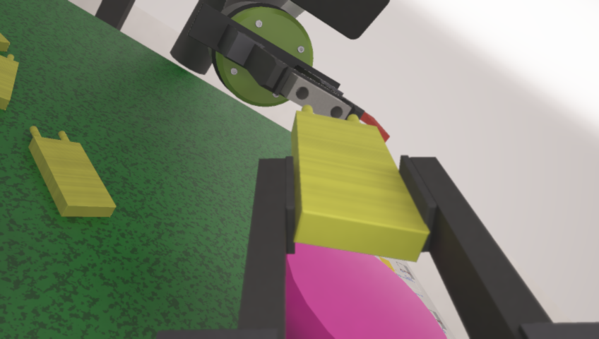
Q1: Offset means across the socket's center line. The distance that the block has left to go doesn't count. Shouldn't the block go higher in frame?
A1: No
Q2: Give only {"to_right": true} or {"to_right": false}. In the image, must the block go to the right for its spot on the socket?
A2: {"to_right": true}
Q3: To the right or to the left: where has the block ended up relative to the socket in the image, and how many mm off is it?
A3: To the left, 2.3 mm
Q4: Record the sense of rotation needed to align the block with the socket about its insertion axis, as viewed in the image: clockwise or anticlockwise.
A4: clockwise
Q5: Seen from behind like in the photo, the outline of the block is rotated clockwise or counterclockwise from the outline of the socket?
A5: counterclockwise
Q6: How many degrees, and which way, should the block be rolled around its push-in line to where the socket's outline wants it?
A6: 19° clockwise.
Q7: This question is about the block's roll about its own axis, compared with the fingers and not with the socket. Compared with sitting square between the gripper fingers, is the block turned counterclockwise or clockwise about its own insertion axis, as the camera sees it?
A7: Clockwise
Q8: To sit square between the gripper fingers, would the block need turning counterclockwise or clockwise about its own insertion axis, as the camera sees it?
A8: Counterclockwise
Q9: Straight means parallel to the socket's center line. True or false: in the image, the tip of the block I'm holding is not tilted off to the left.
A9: True
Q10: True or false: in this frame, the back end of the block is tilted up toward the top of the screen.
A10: False
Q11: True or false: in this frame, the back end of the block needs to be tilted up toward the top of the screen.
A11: True
